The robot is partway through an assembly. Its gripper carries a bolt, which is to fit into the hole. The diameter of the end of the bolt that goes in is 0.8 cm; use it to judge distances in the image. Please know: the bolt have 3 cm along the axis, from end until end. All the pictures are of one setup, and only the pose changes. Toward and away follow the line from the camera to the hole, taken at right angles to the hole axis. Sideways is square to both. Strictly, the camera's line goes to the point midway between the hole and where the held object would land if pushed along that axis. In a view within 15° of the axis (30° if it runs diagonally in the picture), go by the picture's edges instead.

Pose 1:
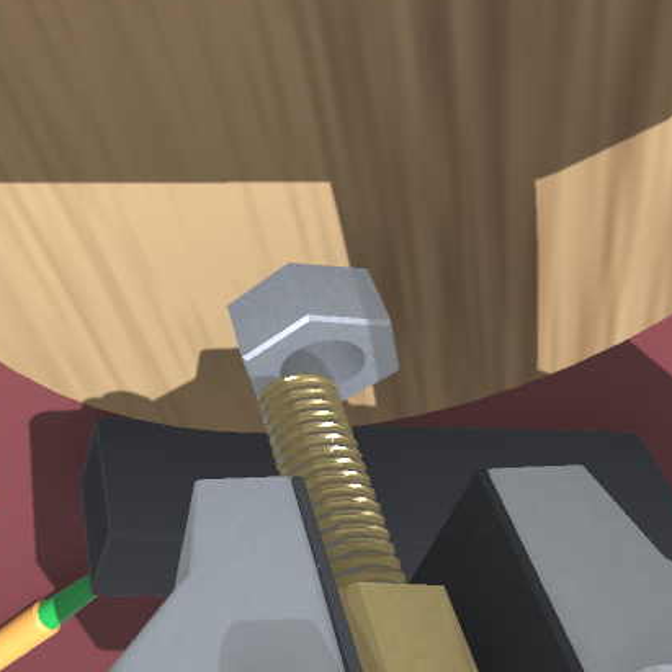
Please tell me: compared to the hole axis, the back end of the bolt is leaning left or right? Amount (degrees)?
0°
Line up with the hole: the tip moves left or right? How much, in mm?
Right, 3.3 mm
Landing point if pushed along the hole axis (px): (295, 392)

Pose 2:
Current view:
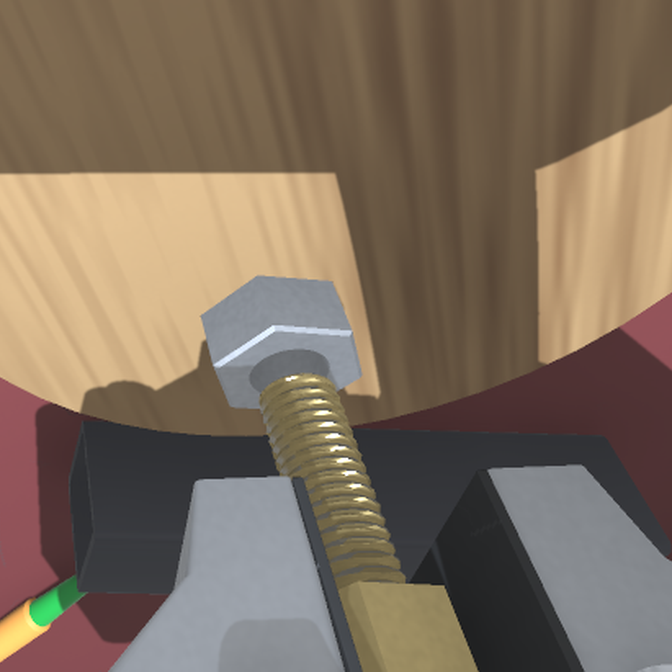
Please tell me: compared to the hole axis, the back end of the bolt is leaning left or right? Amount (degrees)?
0°
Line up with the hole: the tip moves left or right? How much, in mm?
0.0 mm
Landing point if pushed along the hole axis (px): (289, 373)

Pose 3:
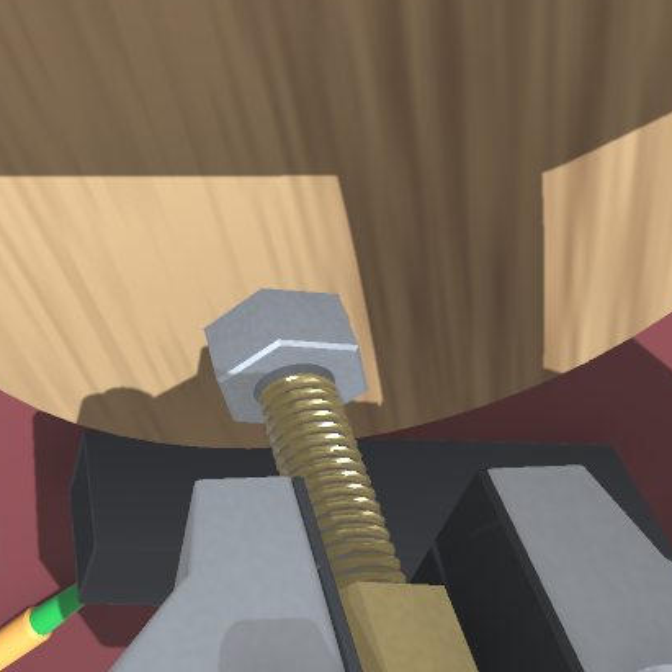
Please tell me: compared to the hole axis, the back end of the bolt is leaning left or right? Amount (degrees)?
0°
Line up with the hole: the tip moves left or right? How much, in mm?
0.0 mm
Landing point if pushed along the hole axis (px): (294, 387)

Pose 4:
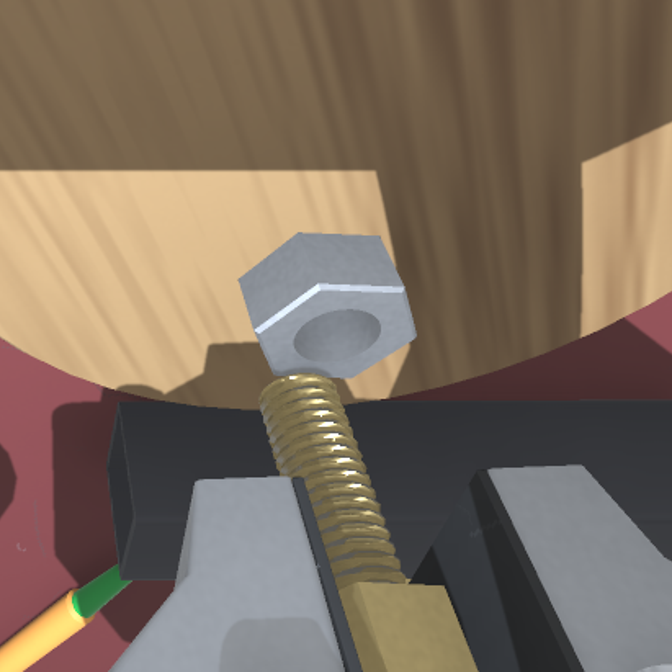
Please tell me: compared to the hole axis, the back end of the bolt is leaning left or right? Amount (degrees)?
0°
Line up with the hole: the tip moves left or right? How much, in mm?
Right, 5.6 mm
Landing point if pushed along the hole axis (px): (293, 384)

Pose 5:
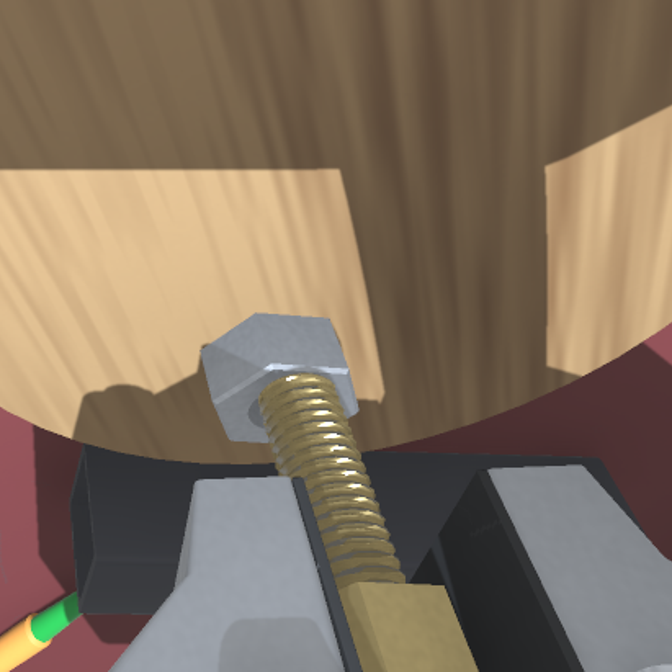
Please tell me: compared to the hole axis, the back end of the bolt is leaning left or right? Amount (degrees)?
0°
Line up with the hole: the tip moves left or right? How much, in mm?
Left, 1.3 mm
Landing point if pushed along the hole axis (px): (292, 385)

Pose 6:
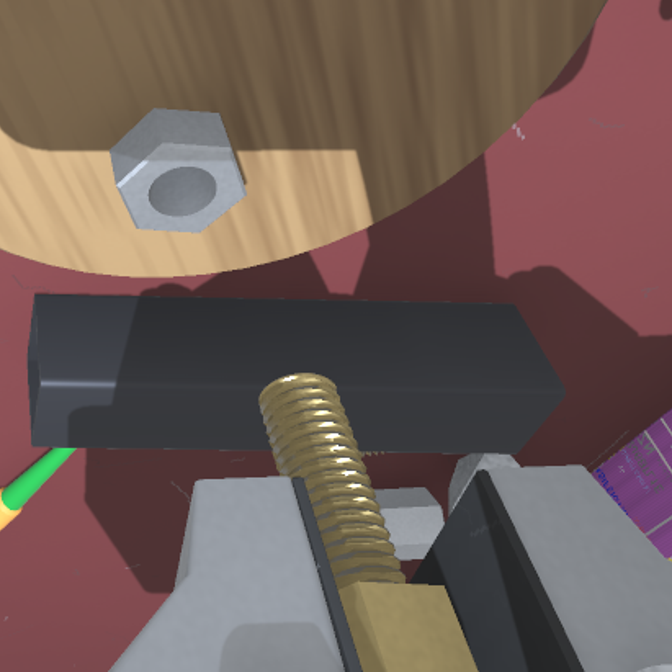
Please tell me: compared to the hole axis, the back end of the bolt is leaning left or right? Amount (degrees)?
0°
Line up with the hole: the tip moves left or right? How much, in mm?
Left, 5.6 mm
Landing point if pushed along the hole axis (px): (238, 218)

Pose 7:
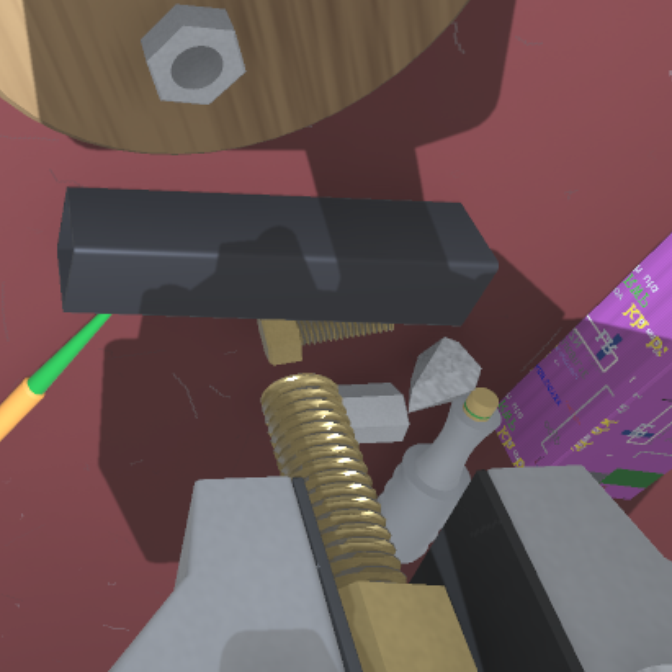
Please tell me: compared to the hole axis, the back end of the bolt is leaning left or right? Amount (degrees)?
Left, 1°
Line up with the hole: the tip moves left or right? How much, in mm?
Right, 1.2 mm
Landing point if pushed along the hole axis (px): (185, 58)

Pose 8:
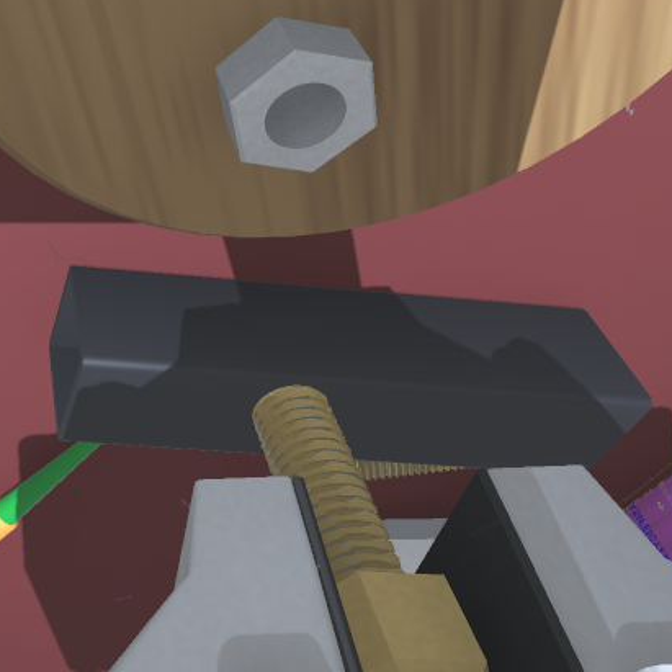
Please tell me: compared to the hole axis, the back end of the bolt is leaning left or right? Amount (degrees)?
Right, 3°
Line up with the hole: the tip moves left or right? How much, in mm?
Right, 12.8 mm
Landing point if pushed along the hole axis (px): (244, 281)
